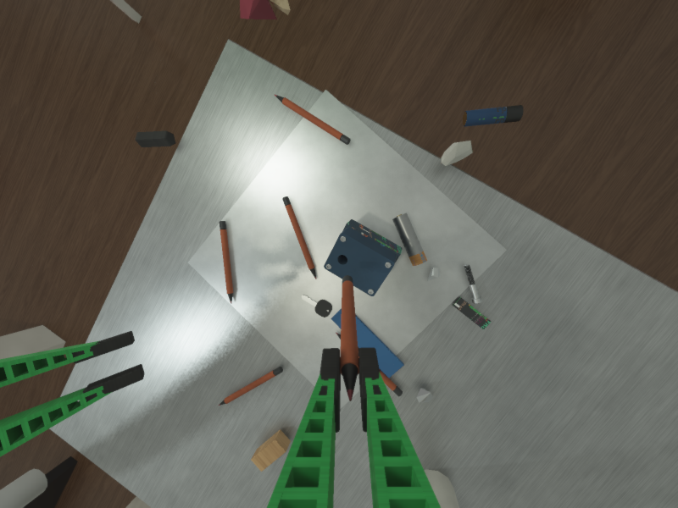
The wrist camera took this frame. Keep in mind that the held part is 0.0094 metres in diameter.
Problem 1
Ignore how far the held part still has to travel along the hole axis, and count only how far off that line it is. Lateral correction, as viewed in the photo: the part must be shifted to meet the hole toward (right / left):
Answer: Left
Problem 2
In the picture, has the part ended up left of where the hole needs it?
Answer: No
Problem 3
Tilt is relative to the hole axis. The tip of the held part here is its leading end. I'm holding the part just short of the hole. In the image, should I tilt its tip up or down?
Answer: Up
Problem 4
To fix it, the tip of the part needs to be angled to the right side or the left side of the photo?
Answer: It needs to be angled to the right side.
